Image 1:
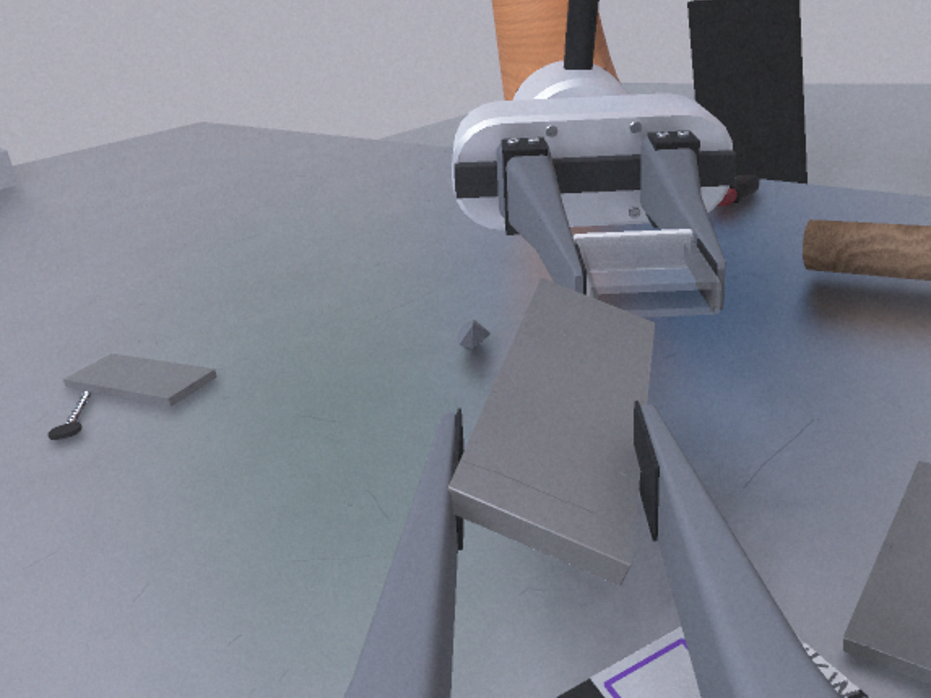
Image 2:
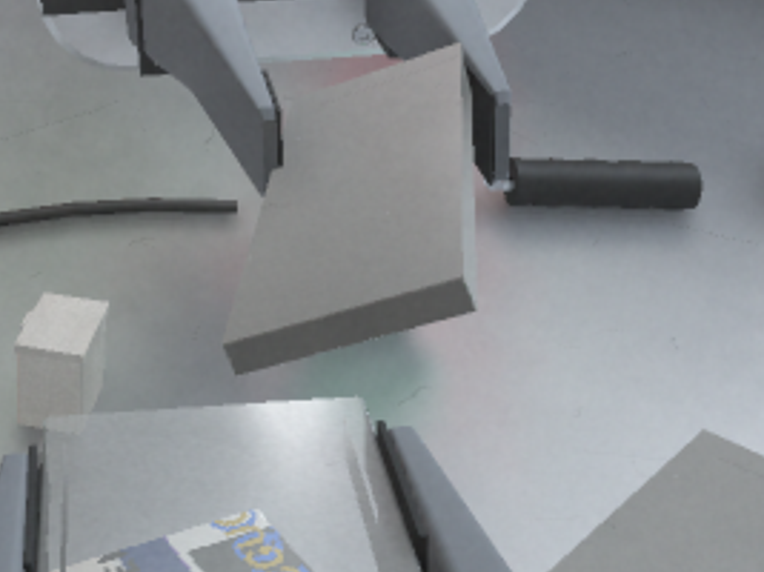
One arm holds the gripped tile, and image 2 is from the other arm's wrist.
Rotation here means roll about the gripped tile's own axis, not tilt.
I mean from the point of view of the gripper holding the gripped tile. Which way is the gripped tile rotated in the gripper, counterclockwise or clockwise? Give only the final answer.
Clockwise
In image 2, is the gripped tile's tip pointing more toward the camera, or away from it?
Toward
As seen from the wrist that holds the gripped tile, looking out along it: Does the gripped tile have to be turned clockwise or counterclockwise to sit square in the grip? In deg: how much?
Counterclockwise, 20.7°
